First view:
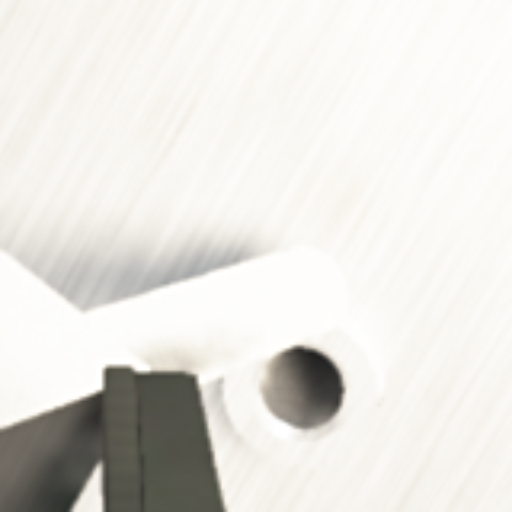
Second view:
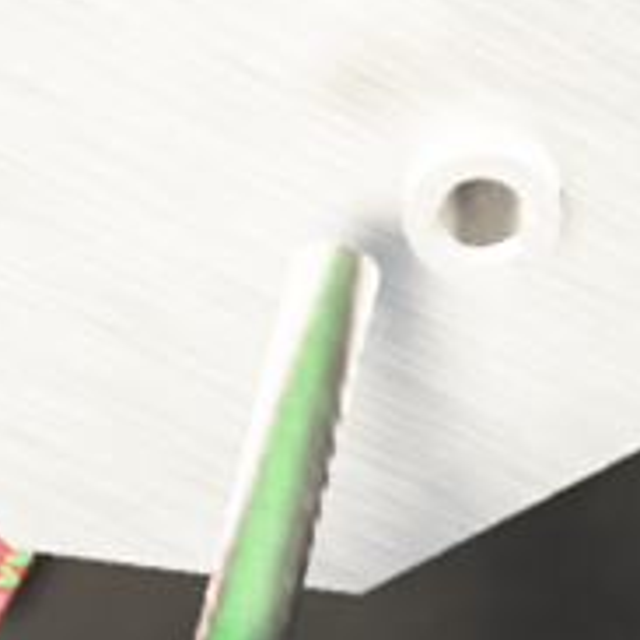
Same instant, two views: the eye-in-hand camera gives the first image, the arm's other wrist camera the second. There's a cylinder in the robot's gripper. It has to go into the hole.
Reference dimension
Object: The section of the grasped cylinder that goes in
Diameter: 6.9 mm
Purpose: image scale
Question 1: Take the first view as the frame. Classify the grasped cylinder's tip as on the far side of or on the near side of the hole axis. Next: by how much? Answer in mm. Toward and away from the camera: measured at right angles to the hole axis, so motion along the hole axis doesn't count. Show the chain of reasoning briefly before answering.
The first view: tip at (305, 291), hole at (300, 391)
The second view: tip at (336, 269), hole at (481, 219)
Let g be the gap along the axis, d the offset away from the first view's camera, and s the offset to the right in the first view
s ≈ -2.5 mm
In the first view it looks -7.2 mm out along the axis: 0.35 g + 0.94 d + 0.02 s = -7.2
In the second view it looks 4.4 mm out along the axis: 0.59 g + 0.27 d - 0.76 s = 4.4
Solving: g = 9.3 mm, d = -11.1 mm
So: 11.1 mm to the near side
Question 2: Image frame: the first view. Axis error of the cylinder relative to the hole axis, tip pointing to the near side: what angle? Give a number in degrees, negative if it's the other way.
-1
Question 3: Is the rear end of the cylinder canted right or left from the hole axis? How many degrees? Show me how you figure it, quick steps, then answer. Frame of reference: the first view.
Tip at (305, 291)
30 mm back along its center line: (126, 356)
If it were straight, that would be at (248, 428)
The difference has a component of 140.6 px left
At about 15.5 px/mm, that's 140.6 / 15.5 = 9.1 mm
Its rear end leans asin(9.1 / 30) = 18° that way, so its tip points right
So: 18° left
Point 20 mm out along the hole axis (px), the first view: (266, 483)
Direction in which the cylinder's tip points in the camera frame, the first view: [0.47, 0.04, 0.88]
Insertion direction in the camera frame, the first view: [0.21, -0.10, 0.97]
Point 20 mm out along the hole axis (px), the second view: (470, 377)
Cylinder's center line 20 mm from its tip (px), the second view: (283, 480)
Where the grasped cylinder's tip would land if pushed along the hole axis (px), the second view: (345, 199)
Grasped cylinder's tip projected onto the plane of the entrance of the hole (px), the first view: (319, 258)
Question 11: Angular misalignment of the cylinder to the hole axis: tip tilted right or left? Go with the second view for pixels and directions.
Right
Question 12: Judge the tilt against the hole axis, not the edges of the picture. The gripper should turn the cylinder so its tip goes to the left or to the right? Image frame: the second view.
So the tip goes to the left.
